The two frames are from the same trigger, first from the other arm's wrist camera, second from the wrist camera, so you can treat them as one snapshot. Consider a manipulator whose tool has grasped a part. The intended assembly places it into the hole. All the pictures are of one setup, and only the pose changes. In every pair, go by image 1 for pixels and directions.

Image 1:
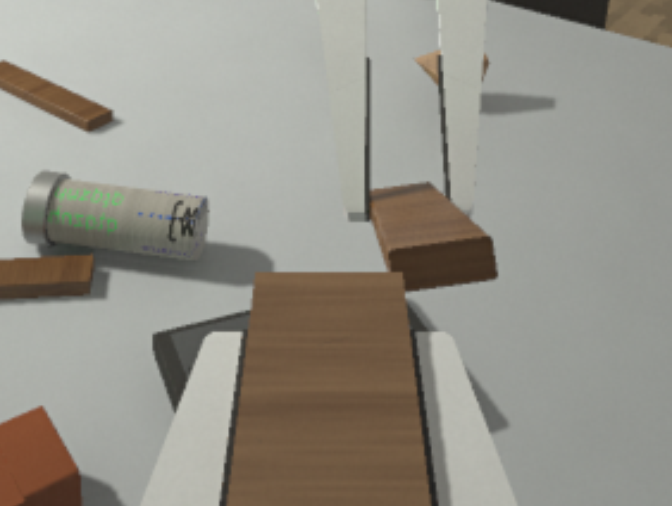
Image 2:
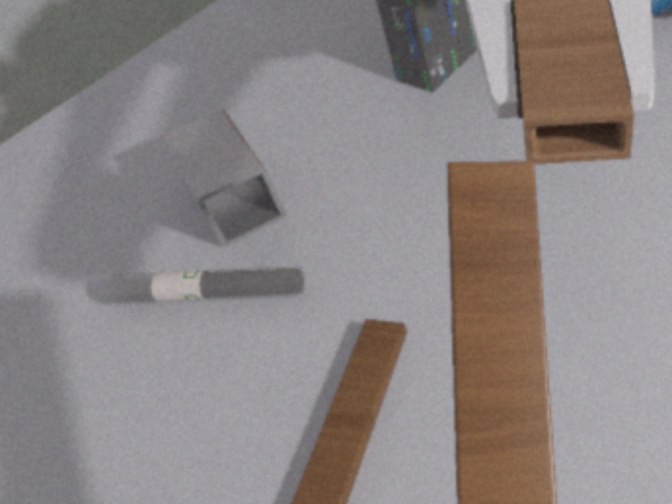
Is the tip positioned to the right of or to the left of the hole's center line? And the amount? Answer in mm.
17.1 mm right
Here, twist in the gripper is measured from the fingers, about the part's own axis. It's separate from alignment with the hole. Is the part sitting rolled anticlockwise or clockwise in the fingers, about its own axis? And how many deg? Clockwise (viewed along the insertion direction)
6° clockwise

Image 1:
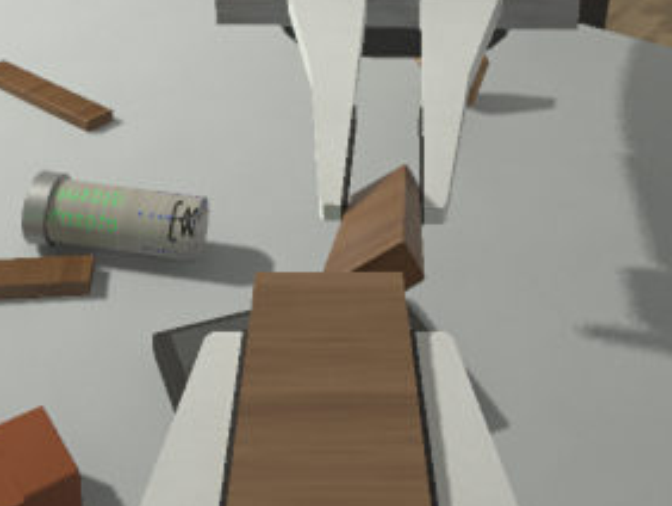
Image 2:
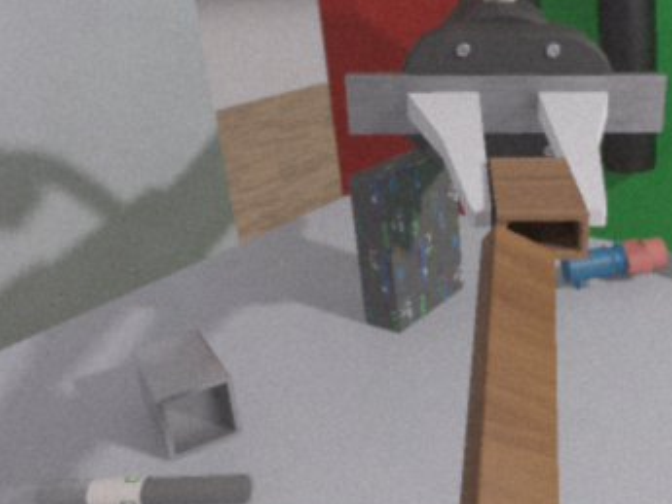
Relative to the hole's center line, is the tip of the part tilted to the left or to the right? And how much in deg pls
4° left
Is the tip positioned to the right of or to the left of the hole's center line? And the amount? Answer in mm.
5.9 mm right
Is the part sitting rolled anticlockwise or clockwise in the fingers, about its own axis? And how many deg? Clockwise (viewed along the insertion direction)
32° clockwise
